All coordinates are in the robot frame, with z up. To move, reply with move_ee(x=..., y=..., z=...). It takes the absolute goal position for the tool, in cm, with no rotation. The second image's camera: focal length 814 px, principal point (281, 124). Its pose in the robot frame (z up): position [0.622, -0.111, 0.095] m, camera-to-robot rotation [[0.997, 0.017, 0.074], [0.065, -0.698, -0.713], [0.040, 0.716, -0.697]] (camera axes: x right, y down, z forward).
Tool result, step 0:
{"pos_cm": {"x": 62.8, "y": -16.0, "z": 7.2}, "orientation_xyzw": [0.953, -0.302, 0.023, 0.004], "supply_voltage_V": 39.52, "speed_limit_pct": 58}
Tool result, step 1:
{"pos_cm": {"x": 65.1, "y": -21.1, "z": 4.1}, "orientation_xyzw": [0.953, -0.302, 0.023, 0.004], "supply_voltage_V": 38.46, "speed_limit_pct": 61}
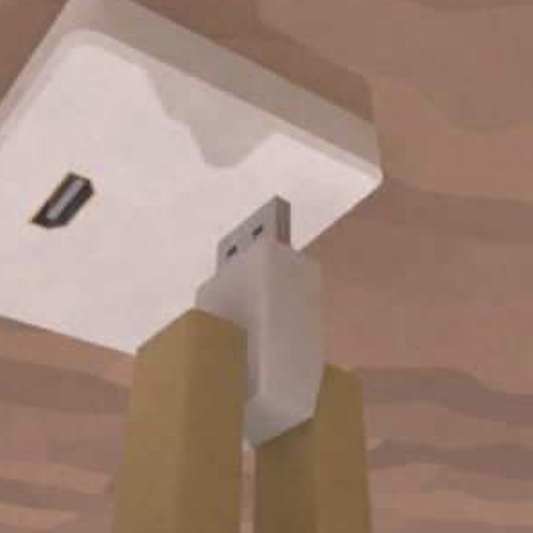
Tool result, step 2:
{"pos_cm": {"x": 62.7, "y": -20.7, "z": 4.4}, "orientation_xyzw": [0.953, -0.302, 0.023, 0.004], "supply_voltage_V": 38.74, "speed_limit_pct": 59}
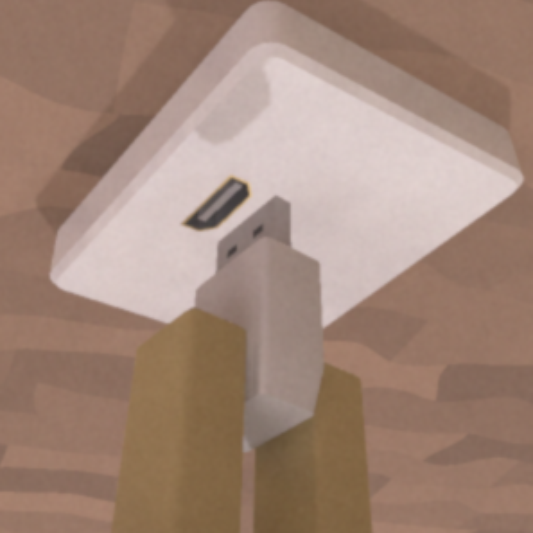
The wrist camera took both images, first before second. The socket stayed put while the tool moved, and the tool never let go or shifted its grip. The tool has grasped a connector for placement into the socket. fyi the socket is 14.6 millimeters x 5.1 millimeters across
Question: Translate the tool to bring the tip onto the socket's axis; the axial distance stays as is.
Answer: move_ee(x=62.1, y=-21.7, z=4.4)

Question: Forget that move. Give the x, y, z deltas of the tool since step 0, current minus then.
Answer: {"x": -0.1, "y": -4.7, "z": -2.8}
